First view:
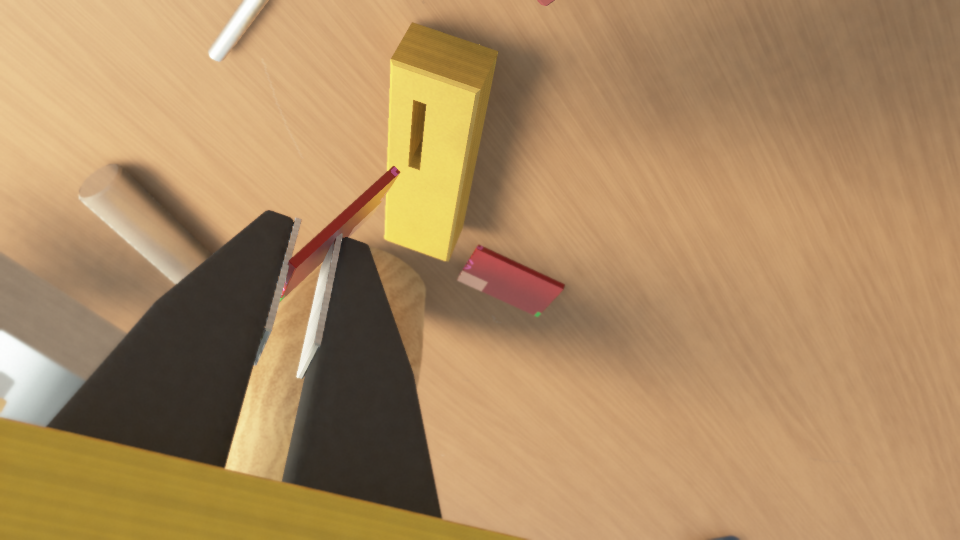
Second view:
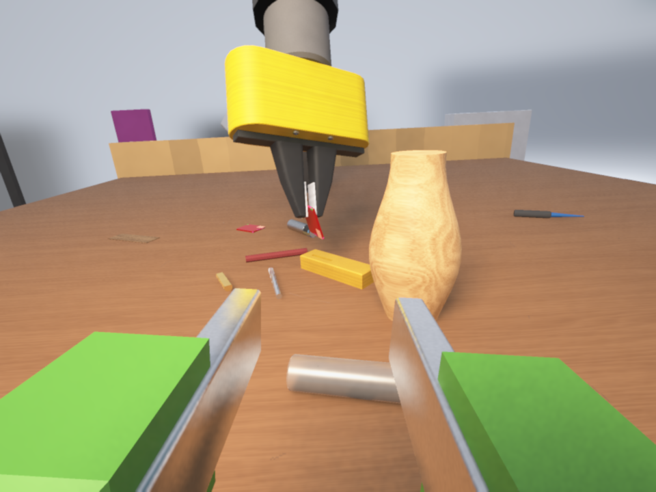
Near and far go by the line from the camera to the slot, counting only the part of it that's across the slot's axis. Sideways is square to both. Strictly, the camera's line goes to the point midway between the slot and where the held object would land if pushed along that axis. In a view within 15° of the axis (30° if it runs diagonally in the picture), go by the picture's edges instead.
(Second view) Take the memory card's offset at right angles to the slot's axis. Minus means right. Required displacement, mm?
-3 mm
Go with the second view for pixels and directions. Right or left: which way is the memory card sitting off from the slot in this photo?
left
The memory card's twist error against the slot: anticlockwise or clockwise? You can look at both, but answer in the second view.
The twist error is clockwise.
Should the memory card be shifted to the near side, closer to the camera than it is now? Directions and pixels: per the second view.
Yes
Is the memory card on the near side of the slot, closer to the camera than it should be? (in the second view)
No
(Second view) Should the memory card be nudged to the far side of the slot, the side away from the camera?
No
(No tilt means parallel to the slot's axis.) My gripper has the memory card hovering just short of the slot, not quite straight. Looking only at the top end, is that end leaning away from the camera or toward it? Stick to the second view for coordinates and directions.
Toward the camera.
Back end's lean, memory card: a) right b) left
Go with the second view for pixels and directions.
b
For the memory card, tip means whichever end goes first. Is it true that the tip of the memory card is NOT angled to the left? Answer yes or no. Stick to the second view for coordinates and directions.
yes
